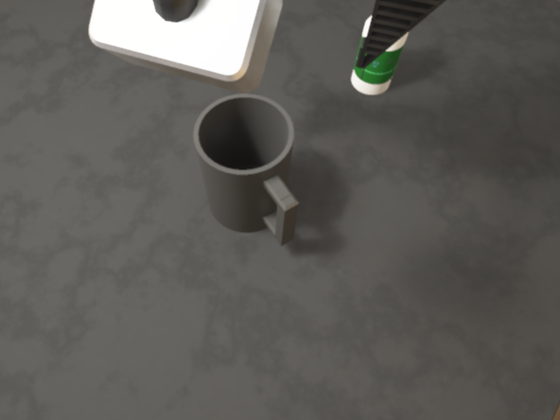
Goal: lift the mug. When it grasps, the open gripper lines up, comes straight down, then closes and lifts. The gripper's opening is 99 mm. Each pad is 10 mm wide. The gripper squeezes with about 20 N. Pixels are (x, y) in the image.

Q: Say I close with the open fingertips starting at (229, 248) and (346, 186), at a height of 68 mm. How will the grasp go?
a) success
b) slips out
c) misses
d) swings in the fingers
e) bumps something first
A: a
